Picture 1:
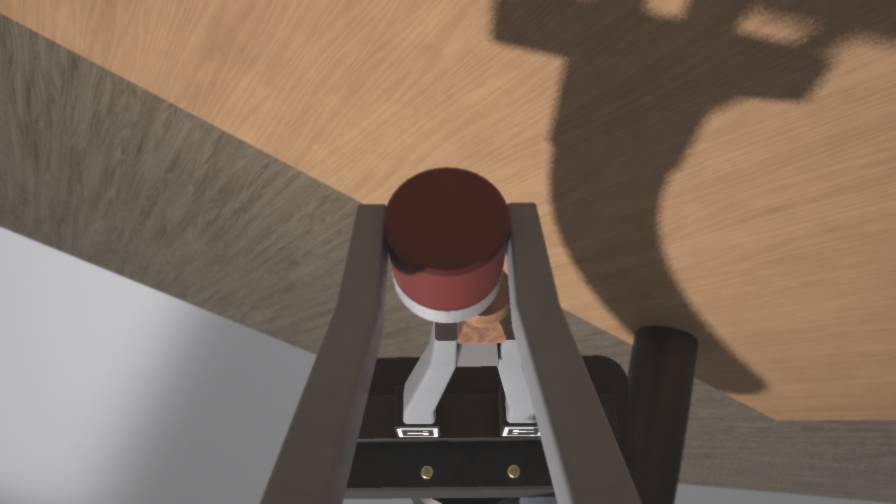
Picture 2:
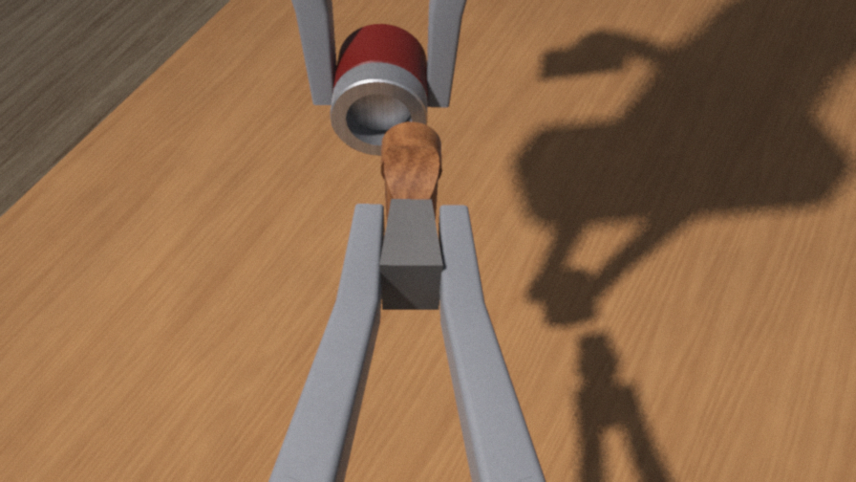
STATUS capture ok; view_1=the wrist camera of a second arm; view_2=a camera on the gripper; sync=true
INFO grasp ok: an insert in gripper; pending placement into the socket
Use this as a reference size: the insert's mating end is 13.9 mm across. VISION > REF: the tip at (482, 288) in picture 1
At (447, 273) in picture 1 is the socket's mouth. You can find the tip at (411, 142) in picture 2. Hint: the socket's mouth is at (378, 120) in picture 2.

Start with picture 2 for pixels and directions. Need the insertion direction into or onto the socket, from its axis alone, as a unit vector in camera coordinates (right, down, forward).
[-0.01, -0.77, 0.63]

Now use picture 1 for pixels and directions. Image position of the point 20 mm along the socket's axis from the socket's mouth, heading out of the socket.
(447, 308)

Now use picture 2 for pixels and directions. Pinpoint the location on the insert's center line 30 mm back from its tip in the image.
(411, 248)

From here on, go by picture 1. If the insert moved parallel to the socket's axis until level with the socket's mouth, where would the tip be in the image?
(484, 273)

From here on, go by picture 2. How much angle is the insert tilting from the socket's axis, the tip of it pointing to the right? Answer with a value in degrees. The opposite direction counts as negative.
-0.6

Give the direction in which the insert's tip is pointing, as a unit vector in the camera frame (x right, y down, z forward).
[-0.01, -0.81, 0.58]

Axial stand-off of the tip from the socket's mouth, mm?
7.8 mm

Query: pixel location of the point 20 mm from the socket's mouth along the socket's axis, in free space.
(375, 180)

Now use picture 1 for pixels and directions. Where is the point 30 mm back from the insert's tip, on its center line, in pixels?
(478, 327)

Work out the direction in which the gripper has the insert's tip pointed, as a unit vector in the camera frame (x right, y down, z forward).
[-0.01, -0.40, -0.92]

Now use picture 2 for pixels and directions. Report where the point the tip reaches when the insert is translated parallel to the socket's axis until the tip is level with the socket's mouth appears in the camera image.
(411, 120)

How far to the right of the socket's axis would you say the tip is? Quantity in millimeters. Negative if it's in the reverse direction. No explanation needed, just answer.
7.9

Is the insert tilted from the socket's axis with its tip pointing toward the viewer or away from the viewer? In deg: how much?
Toward, 3.8 degrees

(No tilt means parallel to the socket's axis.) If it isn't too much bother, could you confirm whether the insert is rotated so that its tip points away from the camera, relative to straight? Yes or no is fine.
No

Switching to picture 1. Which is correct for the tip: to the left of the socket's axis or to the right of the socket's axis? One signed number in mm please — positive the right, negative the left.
7.9
